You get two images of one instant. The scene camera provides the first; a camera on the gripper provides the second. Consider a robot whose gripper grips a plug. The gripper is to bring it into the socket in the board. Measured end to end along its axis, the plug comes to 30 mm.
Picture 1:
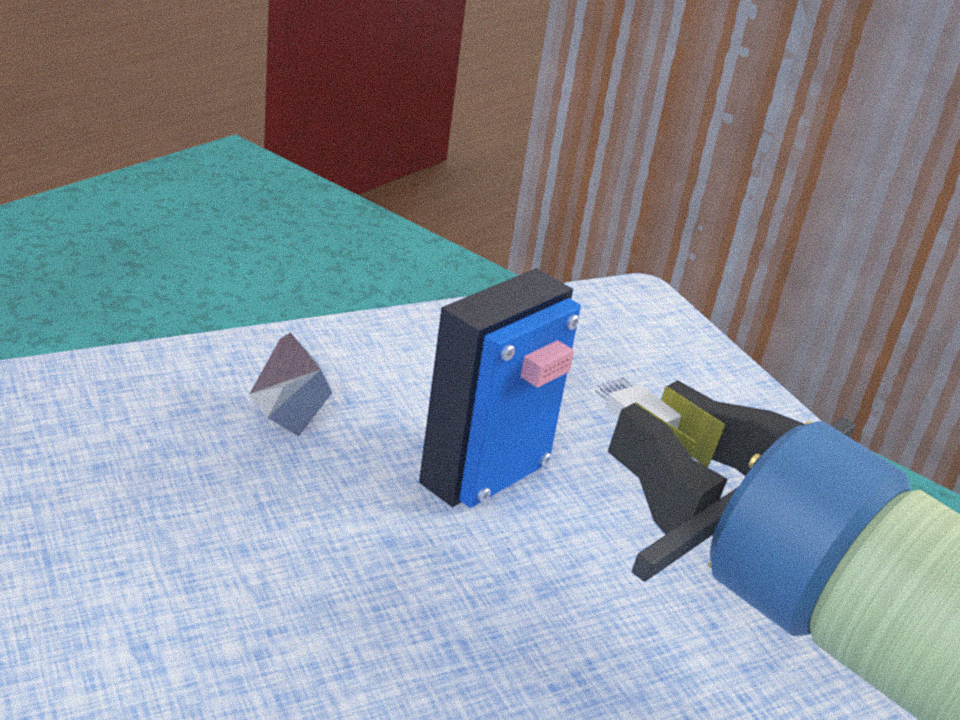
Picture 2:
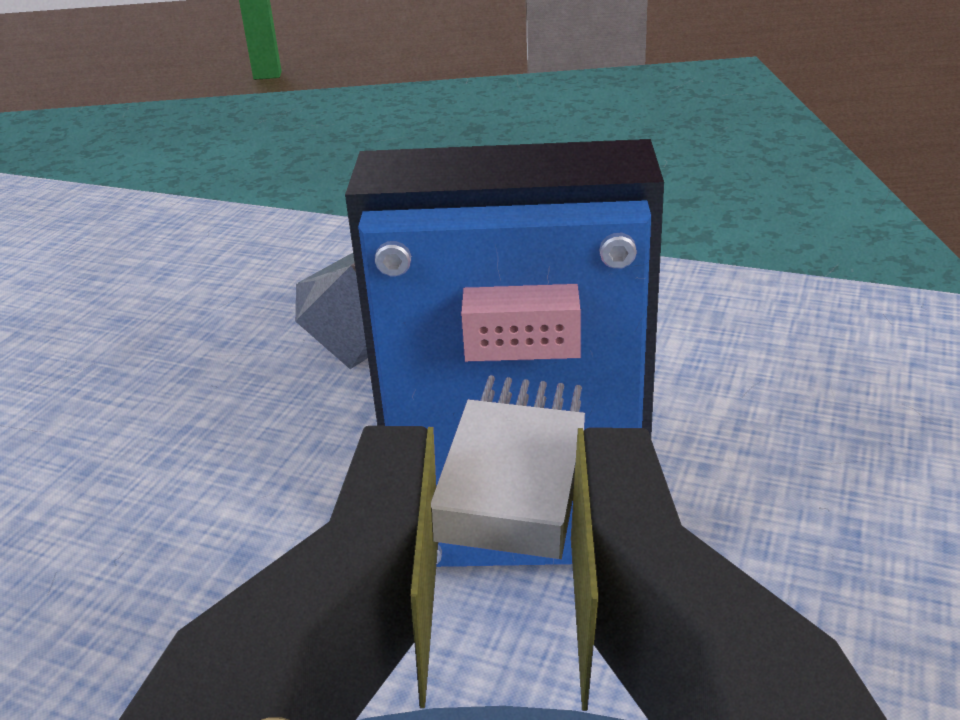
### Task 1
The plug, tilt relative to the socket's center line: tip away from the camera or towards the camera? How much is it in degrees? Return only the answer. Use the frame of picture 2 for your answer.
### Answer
0°
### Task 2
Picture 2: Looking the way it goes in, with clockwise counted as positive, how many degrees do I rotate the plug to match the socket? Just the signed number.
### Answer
-3
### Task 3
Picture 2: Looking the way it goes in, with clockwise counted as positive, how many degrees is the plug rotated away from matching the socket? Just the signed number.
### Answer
+3
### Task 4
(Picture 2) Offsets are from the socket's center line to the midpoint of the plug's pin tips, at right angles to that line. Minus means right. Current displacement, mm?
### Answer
-1.8 mm
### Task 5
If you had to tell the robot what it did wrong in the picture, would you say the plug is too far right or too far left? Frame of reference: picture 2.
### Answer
I'd say it's too far right.
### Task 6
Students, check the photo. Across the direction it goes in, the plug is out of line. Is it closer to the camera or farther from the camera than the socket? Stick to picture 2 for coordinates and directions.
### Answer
Closer
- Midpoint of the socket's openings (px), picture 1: (556, 368)
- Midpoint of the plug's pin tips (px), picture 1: (609, 384)
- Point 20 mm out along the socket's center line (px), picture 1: (595, 393)
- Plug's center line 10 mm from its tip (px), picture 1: (626, 398)
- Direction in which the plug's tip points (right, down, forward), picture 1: [-0.58, -0.51, 0.64]
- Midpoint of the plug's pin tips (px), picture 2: (534, 390)
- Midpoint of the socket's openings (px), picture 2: (521, 336)
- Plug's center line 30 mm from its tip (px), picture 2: (495, 533)
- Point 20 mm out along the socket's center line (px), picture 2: (522, 406)
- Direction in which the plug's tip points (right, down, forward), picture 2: [0.20, -0.55, 0.81]
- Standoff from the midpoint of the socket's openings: 23.8 mm
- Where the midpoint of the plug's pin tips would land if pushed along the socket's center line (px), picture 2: (531, 307)
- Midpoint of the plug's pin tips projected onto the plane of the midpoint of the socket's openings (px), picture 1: (561, 355)
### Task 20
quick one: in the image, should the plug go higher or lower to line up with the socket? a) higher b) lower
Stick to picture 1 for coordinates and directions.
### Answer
b
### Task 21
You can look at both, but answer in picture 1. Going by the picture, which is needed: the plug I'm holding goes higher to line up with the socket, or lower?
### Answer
lower
